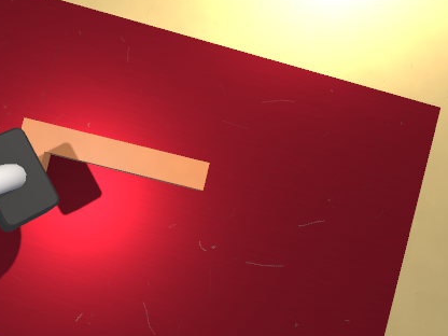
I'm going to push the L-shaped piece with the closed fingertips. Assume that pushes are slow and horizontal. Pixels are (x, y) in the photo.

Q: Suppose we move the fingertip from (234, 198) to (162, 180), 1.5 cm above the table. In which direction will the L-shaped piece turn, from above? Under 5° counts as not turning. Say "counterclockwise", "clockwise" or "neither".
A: neither
